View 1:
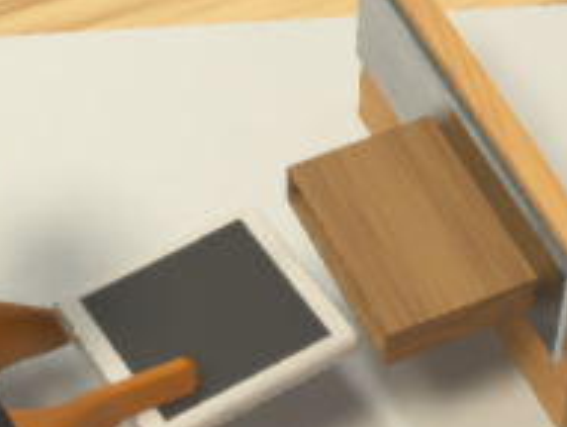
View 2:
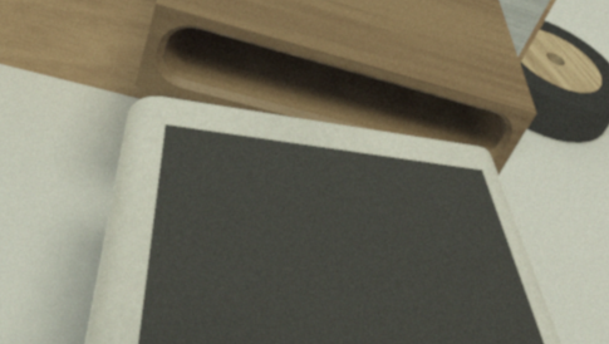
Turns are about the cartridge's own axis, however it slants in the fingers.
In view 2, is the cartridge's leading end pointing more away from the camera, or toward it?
away
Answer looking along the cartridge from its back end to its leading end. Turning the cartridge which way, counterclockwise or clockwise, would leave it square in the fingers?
counterclockwise
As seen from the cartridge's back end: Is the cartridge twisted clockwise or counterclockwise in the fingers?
clockwise
